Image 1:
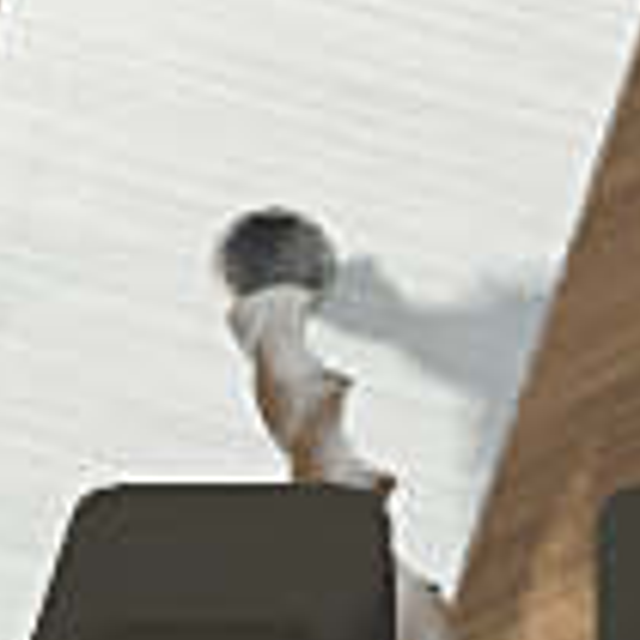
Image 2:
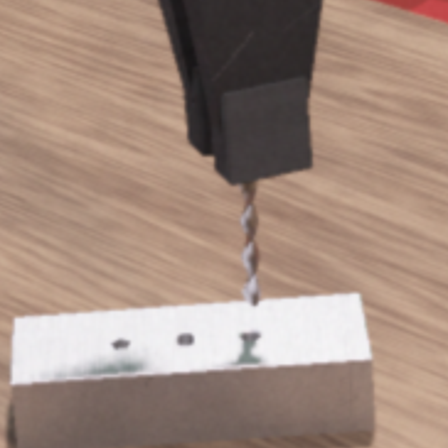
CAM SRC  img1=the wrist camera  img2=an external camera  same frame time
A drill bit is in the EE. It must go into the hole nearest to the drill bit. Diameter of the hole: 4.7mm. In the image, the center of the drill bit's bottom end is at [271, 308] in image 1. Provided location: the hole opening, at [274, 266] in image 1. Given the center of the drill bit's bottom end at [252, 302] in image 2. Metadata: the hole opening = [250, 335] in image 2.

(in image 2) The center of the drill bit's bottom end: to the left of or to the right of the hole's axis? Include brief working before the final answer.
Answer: Leading end at [252, 302], hole at [250, 335]
Gap along the axis ≈ 8.2 mm
Pushed straight in, it lands at [254, 333]
Its miss has a component of 4.0 px to the right
Scale that way ≈ 4.43 px/mm
Offset = 4.0 / 4.43 = 0.9 mm
Final answer: right

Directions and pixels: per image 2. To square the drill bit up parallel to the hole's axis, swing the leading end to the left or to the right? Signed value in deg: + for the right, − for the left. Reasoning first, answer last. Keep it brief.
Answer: Leading end at [252, 302]
30 mm back along its center line: [248, 196]
If it were straight, that would be at [243, 186]
The difference has a component of 3.5 px to the right
At about 4.55 px/mm, that's 3.5 / 4.55 = 0.8 mm
Its tail end leans asin(0.8 / 30) = 2° that way, so its leading end points to the left
Final answer: 2

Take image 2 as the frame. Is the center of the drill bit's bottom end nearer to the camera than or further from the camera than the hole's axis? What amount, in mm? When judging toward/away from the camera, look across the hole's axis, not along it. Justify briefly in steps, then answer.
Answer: Image 2: leading end at [252, 302], hole at [250, 335]
Image 1: leading end at [271, 308], hole at [274, 266]
Let g be the gap along the axis, d the offset away from image 2's camera, and s the offset to the right in image 2
s ≈ 0.9 mm
In image 2 it looks 7.2 mm out along the axis: 0.85 g + 0.53 d = 7.2
In image 1 it looks -0.1 mm across the axis (right is positive): -0.95 d + 0.3 s = -0.1
Solving: g = 8.2 mm, d = 0.4 mm
Final answer: further, 0.4 mm

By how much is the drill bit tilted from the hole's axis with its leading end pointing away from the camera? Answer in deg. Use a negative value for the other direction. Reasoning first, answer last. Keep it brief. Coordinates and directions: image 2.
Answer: Leading end at [252, 302]
30 mm back along its center line: [248, 196]
If it were straight, that would be at [243, 186]
The difference has a component of 9.1 px nearer to the camera
At about 2.2 px/mm, that's 9.1 / 2.2 = 4.1 mm
Its tail end leans asin(4.1 / 30) = 8° that way, so its leading end points further from the camera
Final answer: 8
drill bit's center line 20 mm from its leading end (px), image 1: [345, 493]
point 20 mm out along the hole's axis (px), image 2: [244, 258]
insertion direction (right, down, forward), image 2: [0.09, 0.92, 0.38]
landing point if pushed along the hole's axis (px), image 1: [270, 245]
